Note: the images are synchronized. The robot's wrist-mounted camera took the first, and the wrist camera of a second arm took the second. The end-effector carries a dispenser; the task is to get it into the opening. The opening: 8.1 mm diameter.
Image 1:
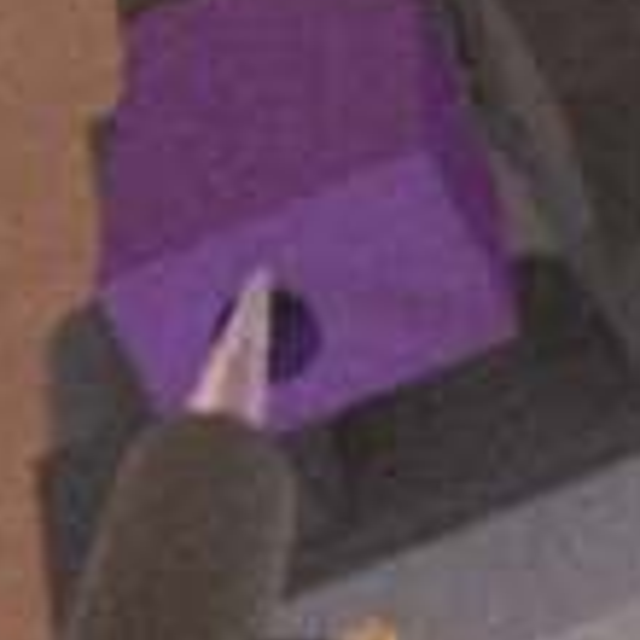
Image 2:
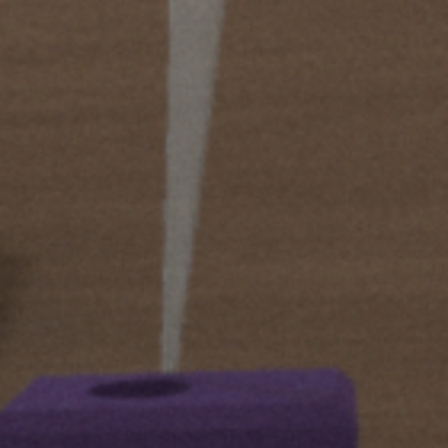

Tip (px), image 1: [261, 275]
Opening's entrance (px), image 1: [267, 335]
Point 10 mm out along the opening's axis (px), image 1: [265, 415]
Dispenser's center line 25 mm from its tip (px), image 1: [233, 387]
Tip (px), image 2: [169, 373]
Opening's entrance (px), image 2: [138, 388]
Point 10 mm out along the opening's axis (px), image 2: [138, 257]
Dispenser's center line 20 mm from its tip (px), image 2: [187, 131]
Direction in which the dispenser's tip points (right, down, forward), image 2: [-0.03, 0.93, -0.36]
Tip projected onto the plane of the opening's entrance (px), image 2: [169, 377]
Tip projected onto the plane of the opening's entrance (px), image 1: [261, 273]
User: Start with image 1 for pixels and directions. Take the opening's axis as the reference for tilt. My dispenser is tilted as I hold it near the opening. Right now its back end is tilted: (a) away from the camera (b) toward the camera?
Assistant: b
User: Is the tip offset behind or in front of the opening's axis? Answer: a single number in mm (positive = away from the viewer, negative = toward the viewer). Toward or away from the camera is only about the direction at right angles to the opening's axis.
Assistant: -5.2
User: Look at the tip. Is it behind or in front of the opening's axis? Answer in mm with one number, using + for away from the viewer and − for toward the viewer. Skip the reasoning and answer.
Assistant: -5.2
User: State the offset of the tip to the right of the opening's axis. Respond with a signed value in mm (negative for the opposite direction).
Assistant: -0.6
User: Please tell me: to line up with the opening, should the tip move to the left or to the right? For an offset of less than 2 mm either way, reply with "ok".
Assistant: ok
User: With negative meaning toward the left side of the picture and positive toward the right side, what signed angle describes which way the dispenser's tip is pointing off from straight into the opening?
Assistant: +4°
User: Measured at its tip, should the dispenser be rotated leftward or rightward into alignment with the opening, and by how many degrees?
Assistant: Leftward, 4°
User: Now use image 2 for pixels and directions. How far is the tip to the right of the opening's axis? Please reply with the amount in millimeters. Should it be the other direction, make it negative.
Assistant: 2.4
